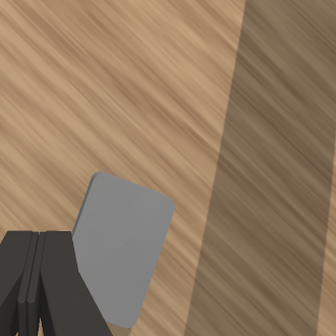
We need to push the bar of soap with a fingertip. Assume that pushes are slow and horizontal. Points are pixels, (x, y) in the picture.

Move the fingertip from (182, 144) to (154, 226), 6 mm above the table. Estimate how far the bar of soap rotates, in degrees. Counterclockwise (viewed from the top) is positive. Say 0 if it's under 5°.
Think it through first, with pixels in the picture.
In the picture, it goes mostly down.
The center of mass is at (112, 244).
The push's line passes right of the center of mass.
Pushing down, right of the center of mass, turns it clockwise.
Answer: -17
